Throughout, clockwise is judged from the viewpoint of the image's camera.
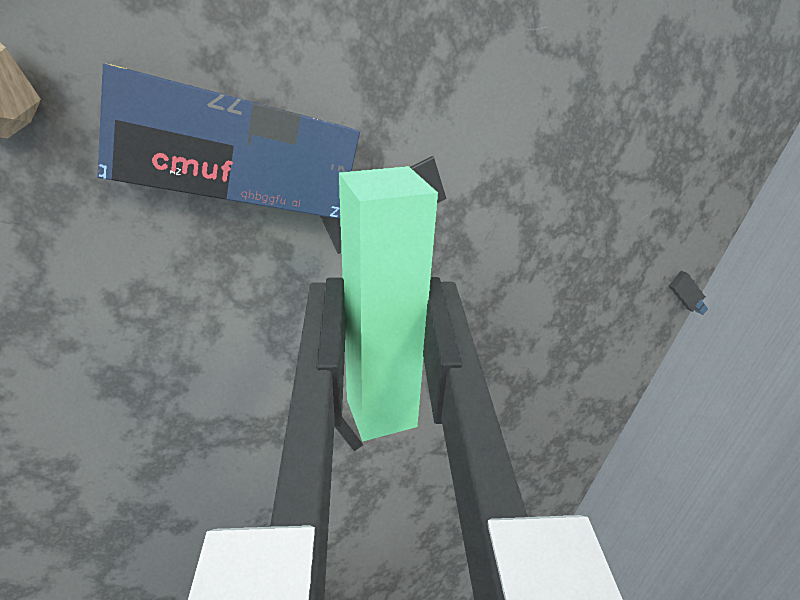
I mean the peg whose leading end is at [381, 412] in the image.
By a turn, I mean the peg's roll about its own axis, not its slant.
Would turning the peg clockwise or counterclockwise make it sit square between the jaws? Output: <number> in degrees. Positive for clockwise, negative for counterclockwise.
+16

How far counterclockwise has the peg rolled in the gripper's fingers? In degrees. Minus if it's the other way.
+16
